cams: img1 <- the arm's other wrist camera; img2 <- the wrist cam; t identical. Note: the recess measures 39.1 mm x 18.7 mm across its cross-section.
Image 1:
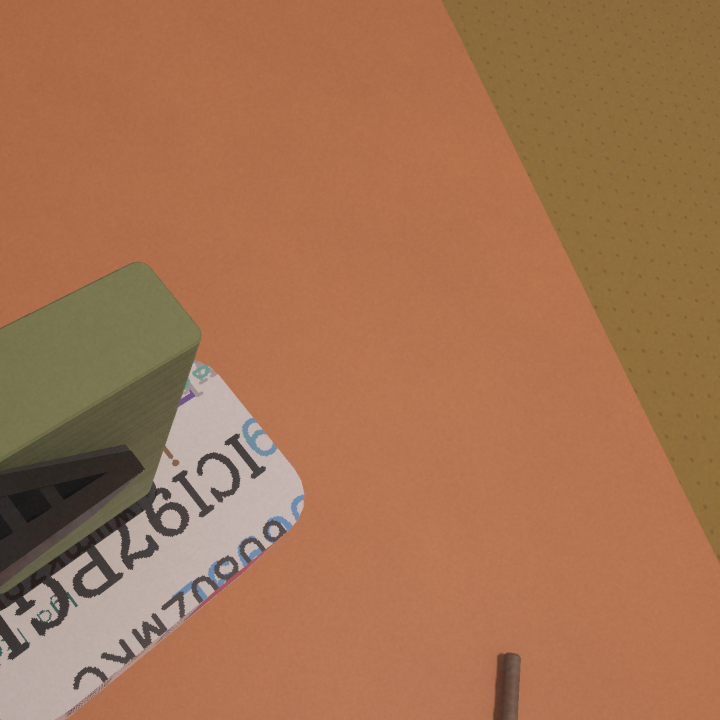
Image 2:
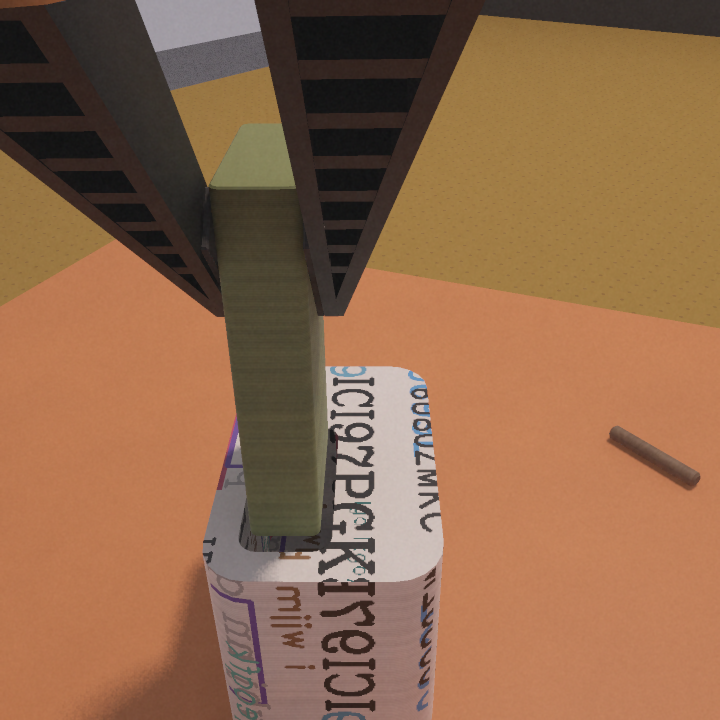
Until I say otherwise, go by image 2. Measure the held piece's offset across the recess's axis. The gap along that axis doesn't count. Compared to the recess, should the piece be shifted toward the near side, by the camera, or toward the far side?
Toward the near side, 1.3 mm.
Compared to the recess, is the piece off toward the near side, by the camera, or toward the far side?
Toward the far side, 1.3 mm.
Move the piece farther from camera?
No
